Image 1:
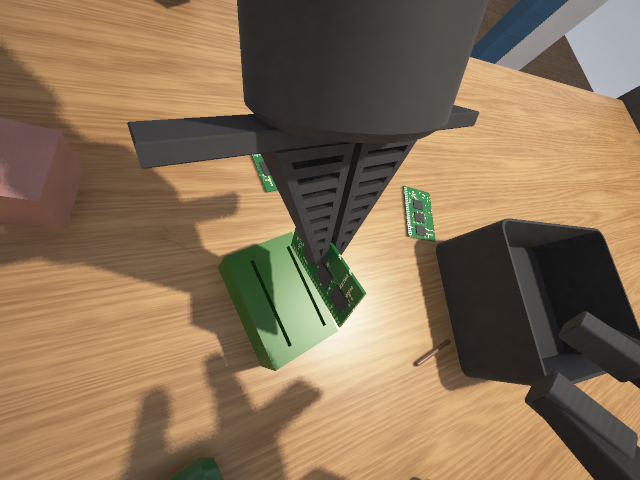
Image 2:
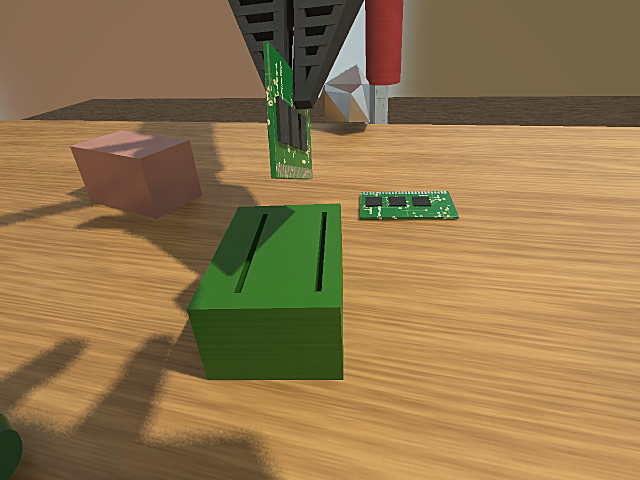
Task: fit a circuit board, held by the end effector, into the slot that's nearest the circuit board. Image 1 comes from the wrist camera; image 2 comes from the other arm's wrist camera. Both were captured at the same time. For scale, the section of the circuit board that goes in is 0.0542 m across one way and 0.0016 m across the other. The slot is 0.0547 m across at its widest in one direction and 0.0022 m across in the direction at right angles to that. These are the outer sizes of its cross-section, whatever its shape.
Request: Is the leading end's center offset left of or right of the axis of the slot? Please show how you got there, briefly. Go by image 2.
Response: Leading end at (295, 179), slot at (321, 245)
Gap along the axis ≈ 26.2 mm
Pushed straight in, it lands at (302, 245)
Its miss has a component of 19.5 px left
Scale that way ≈ 2.72 px/mm
Offset = 19.5 / 2.72 = 7.2 mm
So: left

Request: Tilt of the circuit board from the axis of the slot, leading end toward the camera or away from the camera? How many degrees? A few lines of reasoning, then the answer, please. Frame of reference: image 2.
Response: If it were straight, the circuit board would be seen about 69° from end-on
It's seen about 91° from end-on
Its rear end leans 91 - 69 = 22° away from the camera, so its leading end points toward the camera
So: toward, 22°

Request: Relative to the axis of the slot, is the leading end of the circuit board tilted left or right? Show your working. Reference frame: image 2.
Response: Leading end at (295, 179)
30 mm back along its center line: (291, 85)
If it were straight, that would be at (286, 84)
The difference has a component of 3.3 px right
At about 3.22 px/mm, that's 3.3 / 3.22 = 1.0 mm
Its rear end leans asin(1.0 / 30) = 2° that way, so its leading end points left
So: left

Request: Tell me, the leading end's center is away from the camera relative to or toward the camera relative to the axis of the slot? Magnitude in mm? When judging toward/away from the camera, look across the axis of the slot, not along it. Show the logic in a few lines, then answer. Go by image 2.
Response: Image 2: leading end at (295, 179), slot at (321, 245)
Image 1: leading end at (314, 282), slot at (305, 285)
Let g be the gap along the axis, d the offset away from image 2's camera, and s the offset to the right in image 2
s ≈ -7.2 mm
In image 2 it looks 22.8 mm out along the axis: 0.86 g + 0.52 d + 0.01 s = 22.8
In image 1 it looks 0.4 mm across the axis (down is positive): -0.99 d - 0.17 s = 0.4
Solving: g = 26.1 mm, d = 0.8 mm
So: away, 0.8 mm

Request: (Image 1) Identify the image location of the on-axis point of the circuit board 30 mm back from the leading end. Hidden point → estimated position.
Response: (328, 249)

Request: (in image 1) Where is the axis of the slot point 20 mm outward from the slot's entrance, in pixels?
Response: (319, 279)

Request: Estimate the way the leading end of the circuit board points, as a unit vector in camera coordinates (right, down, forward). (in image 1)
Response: [-0.21, 0.60, 0.77]

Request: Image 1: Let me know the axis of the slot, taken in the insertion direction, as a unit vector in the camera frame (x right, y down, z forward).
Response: [-0.41, 0.28, 0.87]

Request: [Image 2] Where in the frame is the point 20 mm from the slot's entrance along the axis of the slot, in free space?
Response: (318, 195)

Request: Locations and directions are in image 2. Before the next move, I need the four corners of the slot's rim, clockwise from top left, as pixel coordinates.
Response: (321, 212), (326, 212), (321, 291), (314, 291)

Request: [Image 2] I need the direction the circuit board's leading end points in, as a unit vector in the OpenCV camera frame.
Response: [0.04, 0.99, 0.14]

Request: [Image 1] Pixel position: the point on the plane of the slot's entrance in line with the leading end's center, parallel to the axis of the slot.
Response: (296, 289)
